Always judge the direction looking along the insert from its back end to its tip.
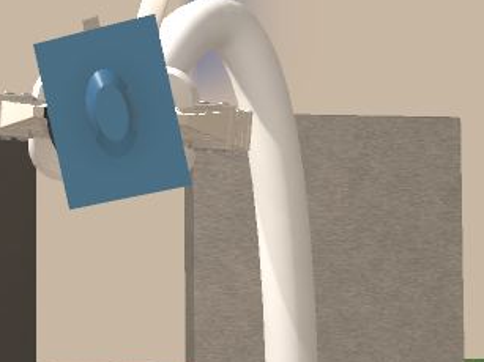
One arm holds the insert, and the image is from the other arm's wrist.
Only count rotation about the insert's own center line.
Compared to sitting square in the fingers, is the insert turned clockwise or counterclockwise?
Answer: Clockwise
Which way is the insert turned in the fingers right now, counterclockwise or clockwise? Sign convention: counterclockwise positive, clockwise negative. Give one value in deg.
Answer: -16
